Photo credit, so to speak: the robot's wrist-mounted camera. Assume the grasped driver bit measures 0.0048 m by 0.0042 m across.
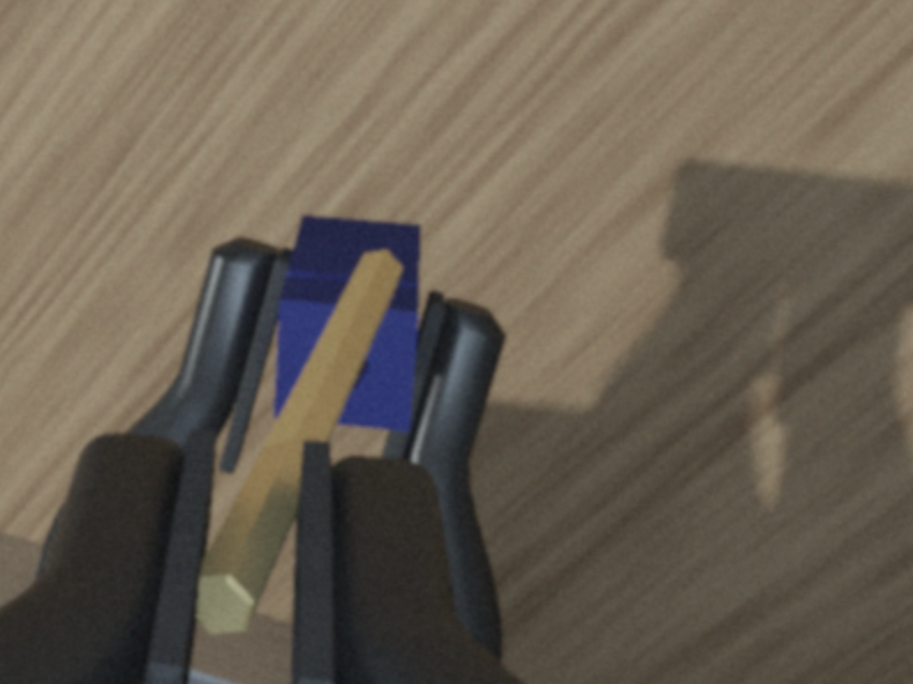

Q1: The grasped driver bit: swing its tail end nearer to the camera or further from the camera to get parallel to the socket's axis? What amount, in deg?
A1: Nearer, 1°
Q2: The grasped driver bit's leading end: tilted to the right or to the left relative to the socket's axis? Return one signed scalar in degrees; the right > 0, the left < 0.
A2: 8
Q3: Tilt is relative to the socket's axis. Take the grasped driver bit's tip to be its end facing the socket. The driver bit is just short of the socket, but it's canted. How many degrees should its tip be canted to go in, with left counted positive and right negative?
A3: +8°
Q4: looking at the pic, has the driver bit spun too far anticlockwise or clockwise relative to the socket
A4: anticlockwise
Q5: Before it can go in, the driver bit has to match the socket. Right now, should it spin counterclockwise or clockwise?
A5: clockwise
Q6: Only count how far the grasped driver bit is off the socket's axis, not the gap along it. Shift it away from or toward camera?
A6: Away
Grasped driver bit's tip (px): (380, 269)
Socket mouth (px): (344, 366)
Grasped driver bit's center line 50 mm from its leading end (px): (258, 525)
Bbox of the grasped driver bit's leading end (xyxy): [359, 249, 402, 289]
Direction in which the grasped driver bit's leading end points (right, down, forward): [0.27, -0.25, 0.93]
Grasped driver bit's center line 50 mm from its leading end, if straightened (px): (355, 534)
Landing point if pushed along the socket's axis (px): (381, 262)
